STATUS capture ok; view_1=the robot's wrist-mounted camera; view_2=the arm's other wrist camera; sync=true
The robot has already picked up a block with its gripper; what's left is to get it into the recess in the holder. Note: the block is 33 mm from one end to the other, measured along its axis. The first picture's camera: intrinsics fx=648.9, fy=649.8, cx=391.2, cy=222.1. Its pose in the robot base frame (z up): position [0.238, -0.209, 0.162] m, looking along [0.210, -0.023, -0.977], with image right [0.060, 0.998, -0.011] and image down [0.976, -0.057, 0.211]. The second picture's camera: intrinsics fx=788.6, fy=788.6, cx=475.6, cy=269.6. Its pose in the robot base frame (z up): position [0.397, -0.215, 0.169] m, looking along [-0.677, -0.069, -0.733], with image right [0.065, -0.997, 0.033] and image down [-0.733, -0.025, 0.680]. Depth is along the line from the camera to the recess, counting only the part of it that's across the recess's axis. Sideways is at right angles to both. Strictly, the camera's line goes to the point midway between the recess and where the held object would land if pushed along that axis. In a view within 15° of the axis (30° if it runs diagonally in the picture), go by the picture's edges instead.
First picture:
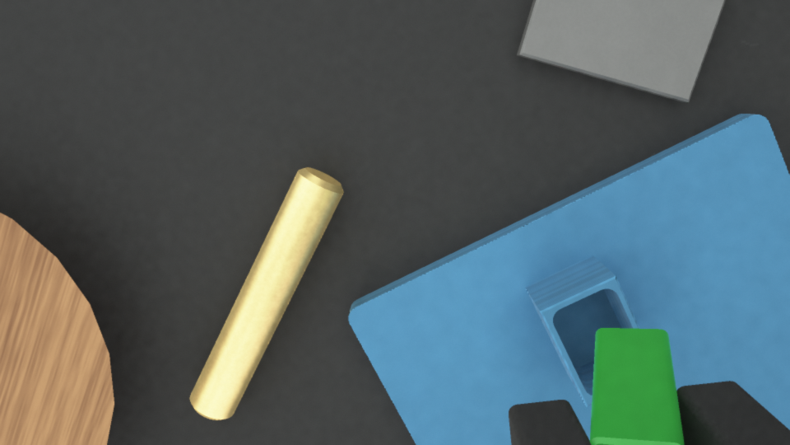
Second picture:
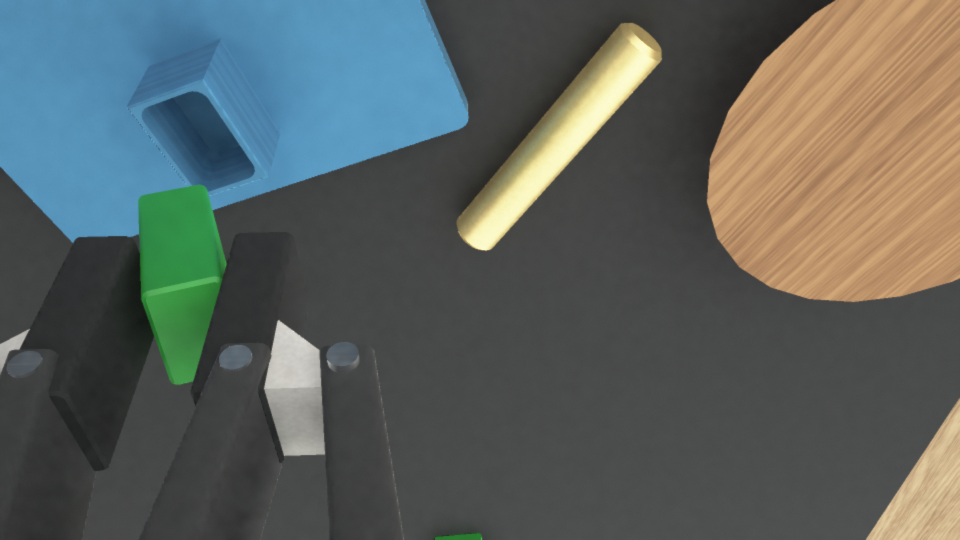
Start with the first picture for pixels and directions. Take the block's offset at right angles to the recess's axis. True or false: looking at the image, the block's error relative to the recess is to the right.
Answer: False

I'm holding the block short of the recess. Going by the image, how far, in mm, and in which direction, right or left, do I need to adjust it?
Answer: 1.9 mm, right

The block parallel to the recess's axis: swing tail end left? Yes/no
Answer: No

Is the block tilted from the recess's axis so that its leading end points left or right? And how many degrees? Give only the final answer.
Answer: 17 degrees right

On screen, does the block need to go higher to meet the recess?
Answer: No

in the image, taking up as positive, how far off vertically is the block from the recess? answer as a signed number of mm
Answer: +4.1 mm

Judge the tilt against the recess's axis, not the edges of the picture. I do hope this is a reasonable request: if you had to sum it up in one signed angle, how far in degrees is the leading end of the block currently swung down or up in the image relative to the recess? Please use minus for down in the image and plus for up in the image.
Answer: +9°

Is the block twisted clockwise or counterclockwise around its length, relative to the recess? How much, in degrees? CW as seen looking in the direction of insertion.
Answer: 20 degrees clockwise

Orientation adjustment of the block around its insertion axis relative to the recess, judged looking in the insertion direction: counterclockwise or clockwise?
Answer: counterclockwise
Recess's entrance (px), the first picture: (601, 343)
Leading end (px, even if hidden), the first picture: (632, 374)
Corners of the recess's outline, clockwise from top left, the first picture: (548, 314), (613, 284), (653, 372), (590, 400)
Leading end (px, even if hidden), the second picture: (184, 232)
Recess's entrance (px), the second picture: (199, 144)
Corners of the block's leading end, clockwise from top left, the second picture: (140, 196), (202, 185), (223, 265), (166, 278)
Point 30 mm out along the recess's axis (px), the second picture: (164, 234)
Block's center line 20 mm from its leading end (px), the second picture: (191, 291)
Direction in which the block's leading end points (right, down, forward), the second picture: [-0.34, -0.55, 0.76]
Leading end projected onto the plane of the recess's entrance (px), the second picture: (210, 160)
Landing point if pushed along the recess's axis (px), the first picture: (594, 326)

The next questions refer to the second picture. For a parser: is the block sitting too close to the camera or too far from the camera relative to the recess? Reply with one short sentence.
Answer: It is too far from the camera.

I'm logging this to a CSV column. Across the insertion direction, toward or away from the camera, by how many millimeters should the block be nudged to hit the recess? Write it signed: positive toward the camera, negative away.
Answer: 3.1

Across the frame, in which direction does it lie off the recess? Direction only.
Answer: right
